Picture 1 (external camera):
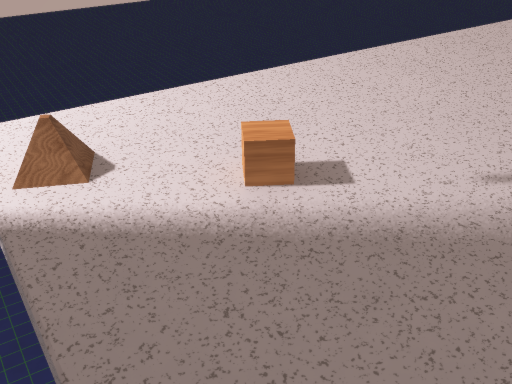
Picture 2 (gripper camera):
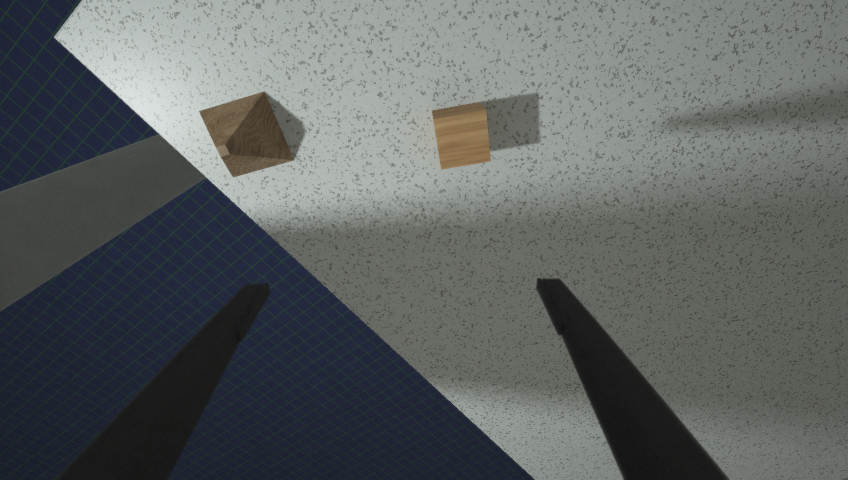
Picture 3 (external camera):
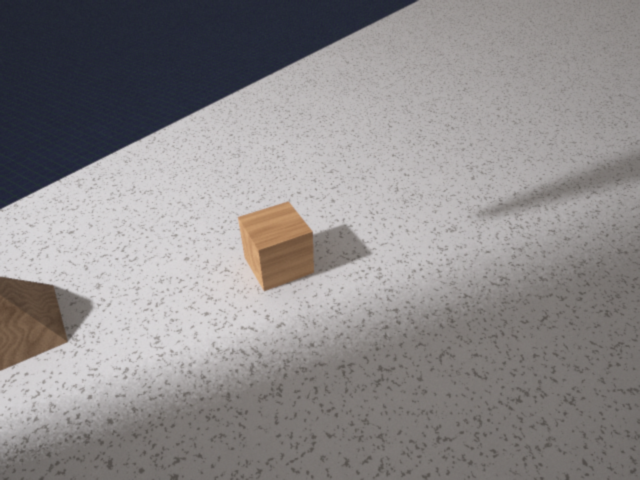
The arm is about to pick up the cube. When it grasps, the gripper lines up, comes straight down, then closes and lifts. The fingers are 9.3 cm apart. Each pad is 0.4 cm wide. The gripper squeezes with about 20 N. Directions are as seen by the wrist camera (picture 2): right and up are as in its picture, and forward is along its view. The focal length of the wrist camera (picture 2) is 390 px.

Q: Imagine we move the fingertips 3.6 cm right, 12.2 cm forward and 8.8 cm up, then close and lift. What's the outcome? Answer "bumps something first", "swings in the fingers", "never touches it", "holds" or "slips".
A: holds

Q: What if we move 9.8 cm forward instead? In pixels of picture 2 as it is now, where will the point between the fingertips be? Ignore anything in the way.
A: [411, 266]

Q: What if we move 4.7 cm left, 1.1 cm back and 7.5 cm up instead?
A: [254, 53]

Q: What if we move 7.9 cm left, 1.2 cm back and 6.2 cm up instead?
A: [153, 96]

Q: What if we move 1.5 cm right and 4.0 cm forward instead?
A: [440, 275]
